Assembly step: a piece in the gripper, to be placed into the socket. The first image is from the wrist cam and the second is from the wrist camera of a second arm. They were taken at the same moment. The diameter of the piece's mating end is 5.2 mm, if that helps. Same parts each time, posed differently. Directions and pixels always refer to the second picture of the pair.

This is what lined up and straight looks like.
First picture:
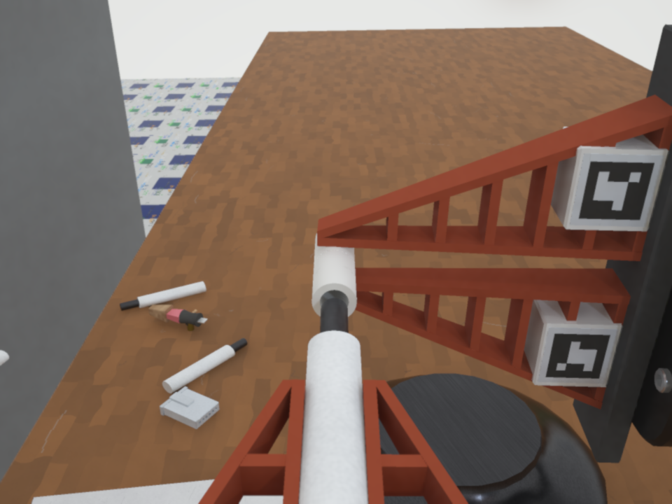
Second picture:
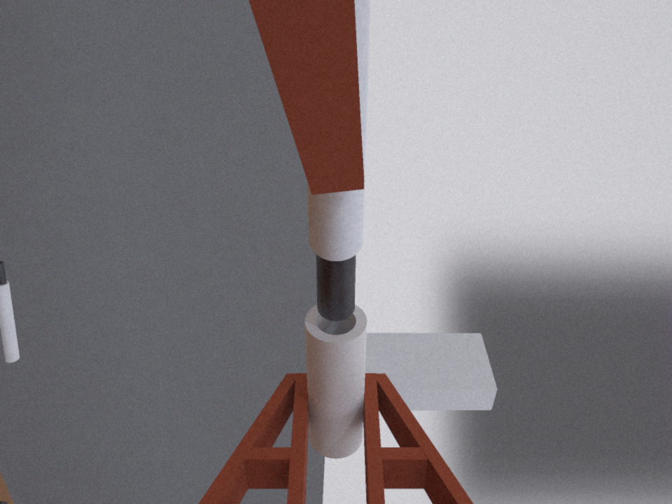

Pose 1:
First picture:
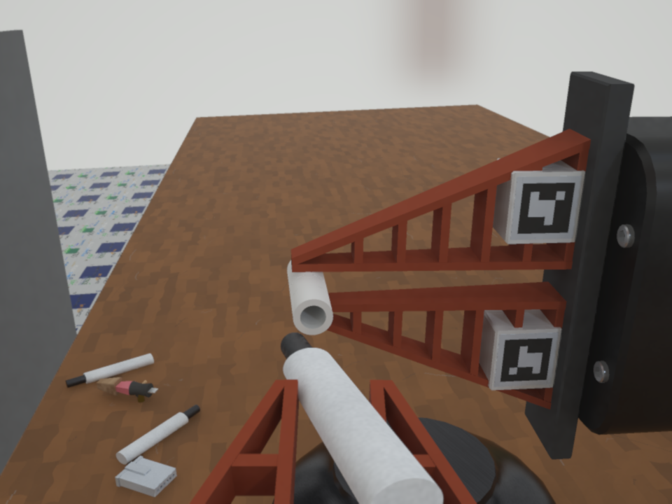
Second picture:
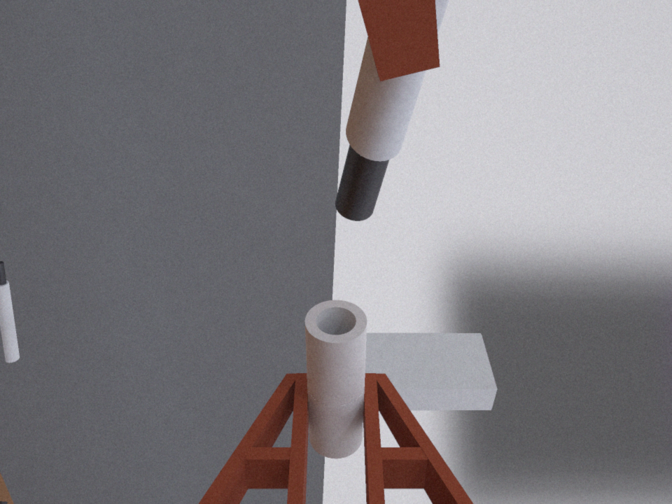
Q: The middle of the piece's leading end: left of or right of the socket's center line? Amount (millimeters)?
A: 2.3 mm right

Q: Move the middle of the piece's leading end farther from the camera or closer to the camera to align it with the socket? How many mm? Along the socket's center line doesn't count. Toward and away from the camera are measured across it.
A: 5.2 mm closer

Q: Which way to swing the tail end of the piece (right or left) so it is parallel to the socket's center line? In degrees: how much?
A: 10.5° left
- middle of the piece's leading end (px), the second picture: (354, 207)

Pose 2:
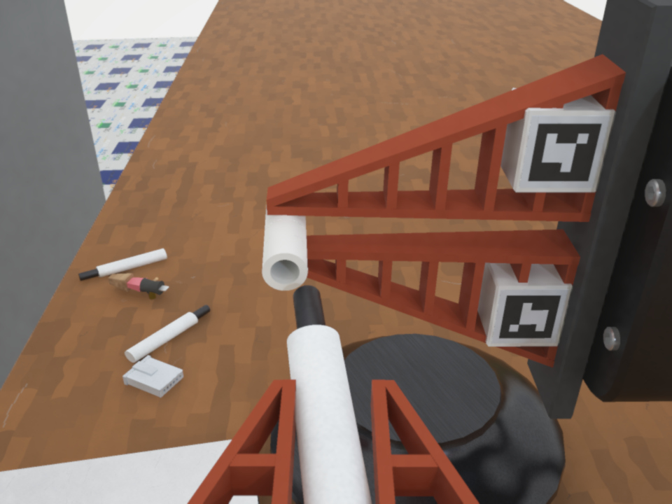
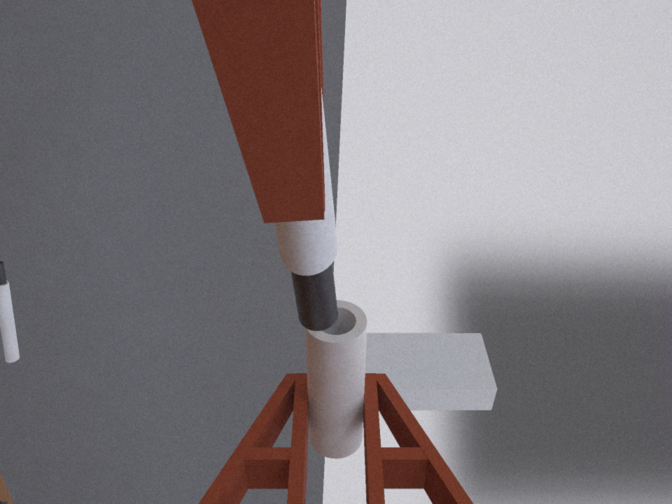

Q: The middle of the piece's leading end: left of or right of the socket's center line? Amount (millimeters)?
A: 2.3 mm left

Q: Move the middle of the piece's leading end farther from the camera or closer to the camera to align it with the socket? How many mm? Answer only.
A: 4.0 mm farther

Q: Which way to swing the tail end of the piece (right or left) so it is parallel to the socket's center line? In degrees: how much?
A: 4.6° right
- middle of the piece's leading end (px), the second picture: (318, 316)

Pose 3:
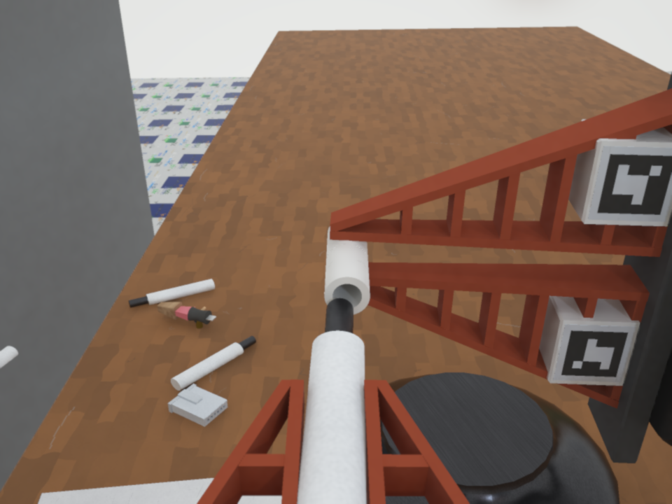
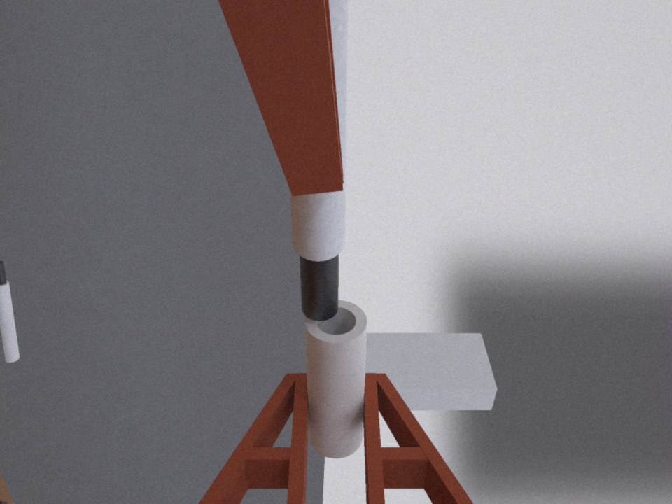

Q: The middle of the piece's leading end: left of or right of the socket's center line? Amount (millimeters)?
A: 2.2 mm left

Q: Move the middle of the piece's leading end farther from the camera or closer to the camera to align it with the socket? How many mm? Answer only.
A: 1.4 mm closer

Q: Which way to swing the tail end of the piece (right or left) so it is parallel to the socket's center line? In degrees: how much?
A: 0.0°
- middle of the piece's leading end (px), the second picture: (320, 309)

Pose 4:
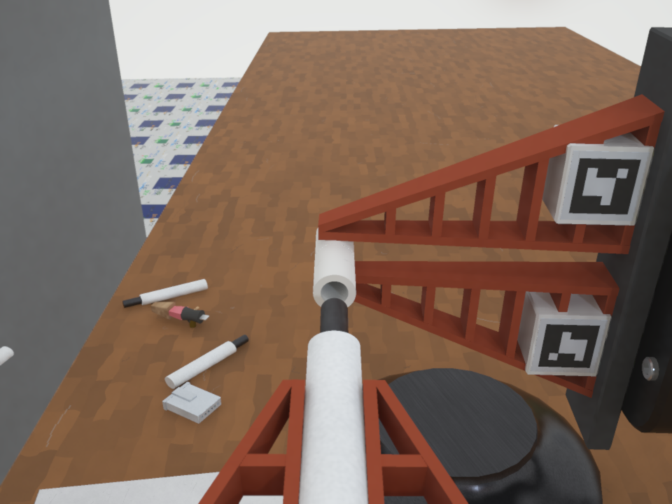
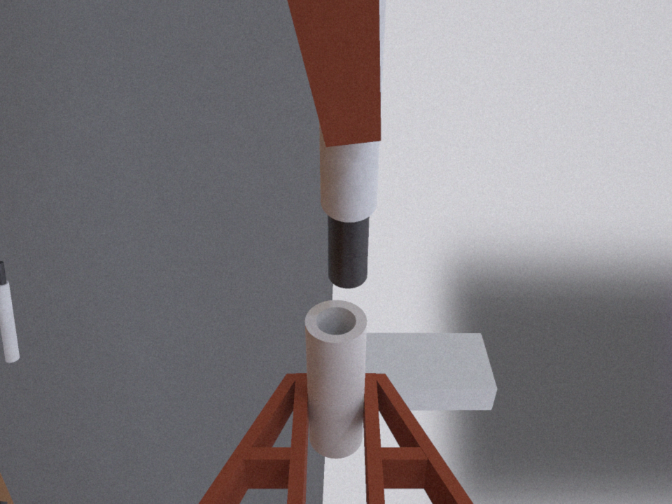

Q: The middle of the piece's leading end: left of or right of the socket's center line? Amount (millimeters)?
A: 1.6 mm right

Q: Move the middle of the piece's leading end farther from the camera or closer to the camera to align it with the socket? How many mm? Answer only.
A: 0.1 mm closer

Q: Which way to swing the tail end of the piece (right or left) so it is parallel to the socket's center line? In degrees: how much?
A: 0.0°
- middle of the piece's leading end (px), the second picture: (347, 276)
